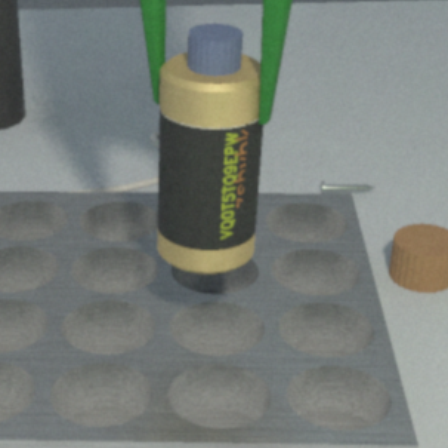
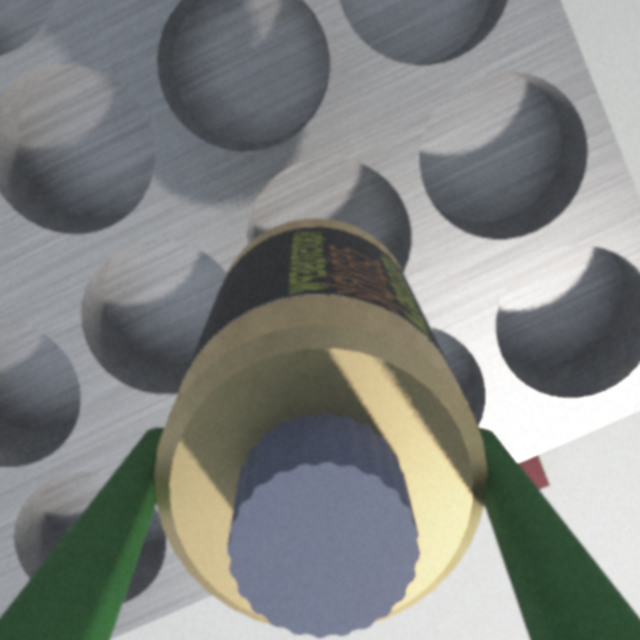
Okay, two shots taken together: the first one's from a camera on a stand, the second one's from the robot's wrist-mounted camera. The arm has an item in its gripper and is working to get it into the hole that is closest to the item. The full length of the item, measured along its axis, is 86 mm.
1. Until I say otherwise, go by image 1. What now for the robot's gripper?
Move the item 5.6 mm right and 4.2 mm away from the camera. Then slide it straight in.
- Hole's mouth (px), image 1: [217, 327]
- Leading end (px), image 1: [205, 251]
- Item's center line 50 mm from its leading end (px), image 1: [211, 130]
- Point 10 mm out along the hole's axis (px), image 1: [217, 307]
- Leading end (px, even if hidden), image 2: [314, 311]
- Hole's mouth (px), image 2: [329, 239]
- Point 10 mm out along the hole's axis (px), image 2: [330, 248]
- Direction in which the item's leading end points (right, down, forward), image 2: [-0.02, -0.21, 0.98]
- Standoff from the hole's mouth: 38.3 mm
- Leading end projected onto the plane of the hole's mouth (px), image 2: [314, 265]
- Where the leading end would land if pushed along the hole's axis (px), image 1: [203, 333]
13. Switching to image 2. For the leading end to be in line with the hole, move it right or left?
Right
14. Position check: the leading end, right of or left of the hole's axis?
Left
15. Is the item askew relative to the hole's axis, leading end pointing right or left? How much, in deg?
Left, 1°
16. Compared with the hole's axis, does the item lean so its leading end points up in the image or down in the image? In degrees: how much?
Down, 1°
